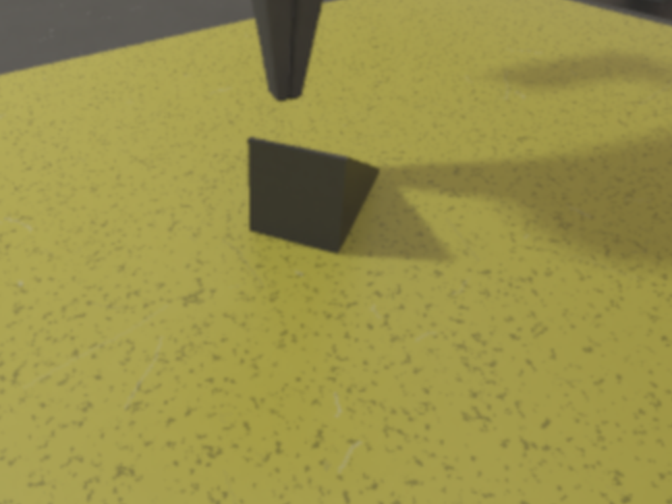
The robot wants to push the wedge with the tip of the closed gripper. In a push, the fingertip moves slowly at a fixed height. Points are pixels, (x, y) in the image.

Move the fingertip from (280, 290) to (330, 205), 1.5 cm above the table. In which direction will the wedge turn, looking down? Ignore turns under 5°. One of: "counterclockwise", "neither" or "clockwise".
counterclockwise
